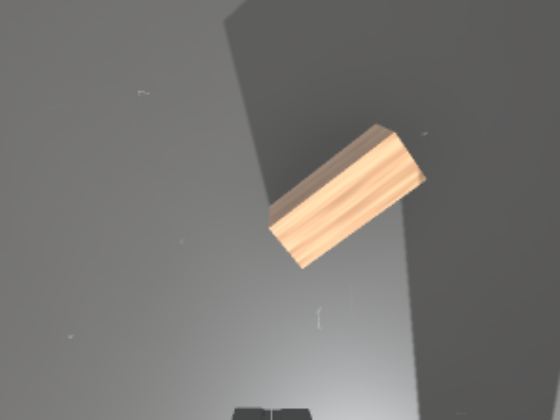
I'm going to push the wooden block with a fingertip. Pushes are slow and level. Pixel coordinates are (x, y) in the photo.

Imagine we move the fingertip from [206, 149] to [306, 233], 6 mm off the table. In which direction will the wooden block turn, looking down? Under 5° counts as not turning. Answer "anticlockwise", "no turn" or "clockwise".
anticlockwise
